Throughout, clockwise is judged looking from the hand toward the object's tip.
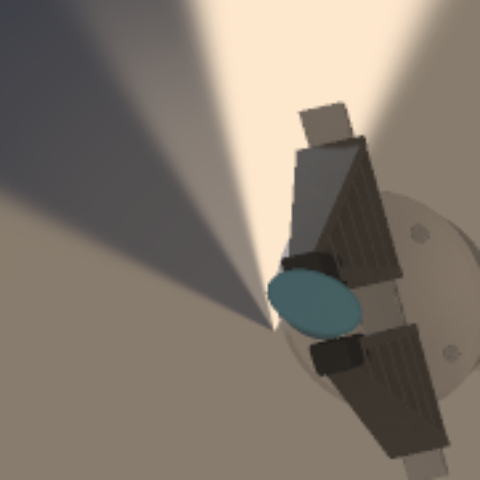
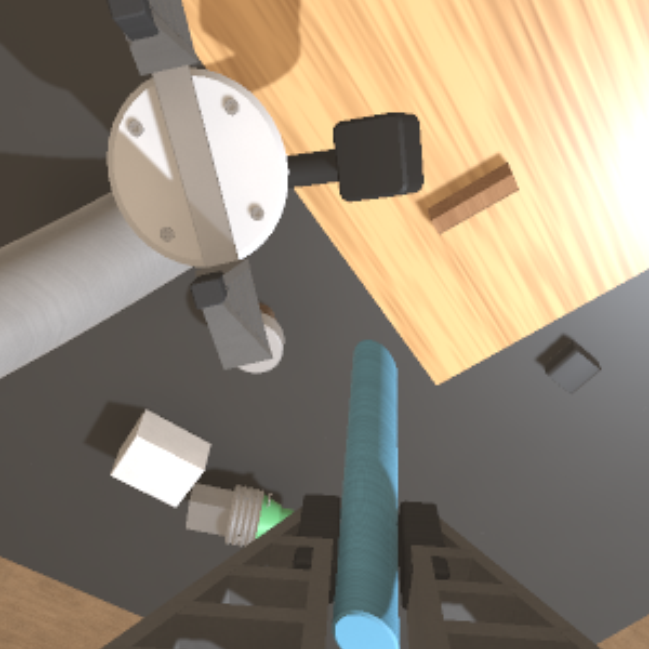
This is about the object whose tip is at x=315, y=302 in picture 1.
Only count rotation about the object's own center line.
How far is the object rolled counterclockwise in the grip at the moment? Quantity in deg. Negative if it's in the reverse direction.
29

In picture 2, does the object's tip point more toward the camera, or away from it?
away

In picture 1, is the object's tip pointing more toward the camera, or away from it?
toward
